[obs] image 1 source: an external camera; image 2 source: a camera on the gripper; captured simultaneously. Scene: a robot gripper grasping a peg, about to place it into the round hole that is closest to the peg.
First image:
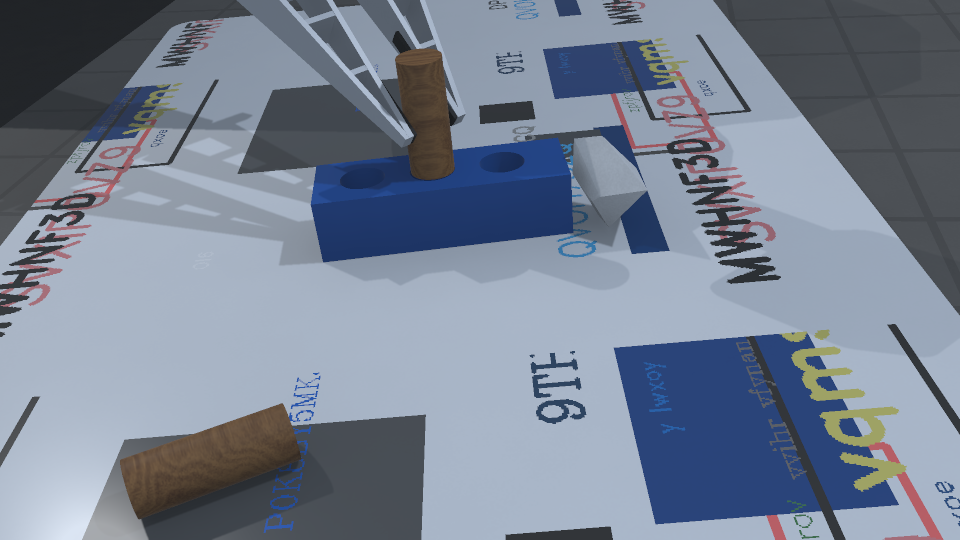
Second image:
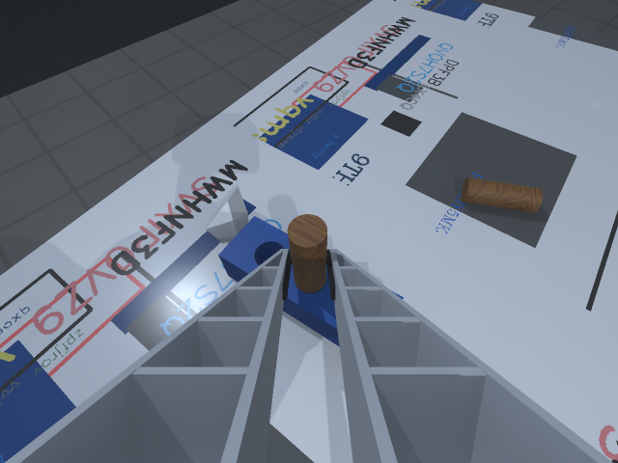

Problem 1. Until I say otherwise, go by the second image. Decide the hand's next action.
It's lined up and straight, so guide it straight in.
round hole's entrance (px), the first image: (432, 170)
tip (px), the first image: (432, 169)
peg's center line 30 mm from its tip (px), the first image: (422, 86)
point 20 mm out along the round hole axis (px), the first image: (425, 115)
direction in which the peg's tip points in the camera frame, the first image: [0.09, 0.83, 0.54]
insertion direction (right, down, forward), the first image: [0.09, 0.83, 0.55]
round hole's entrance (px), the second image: (310, 278)
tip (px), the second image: (310, 278)
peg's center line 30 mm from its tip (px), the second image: (308, 244)
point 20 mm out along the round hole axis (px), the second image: (309, 256)
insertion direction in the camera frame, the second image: [0.03, 0.56, 0.83]
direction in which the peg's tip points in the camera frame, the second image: [0.03, 0.56, 0.83]
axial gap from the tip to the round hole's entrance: 0.2 mm
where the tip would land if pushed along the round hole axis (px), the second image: (310, 278)
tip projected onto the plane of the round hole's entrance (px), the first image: (432, 169)
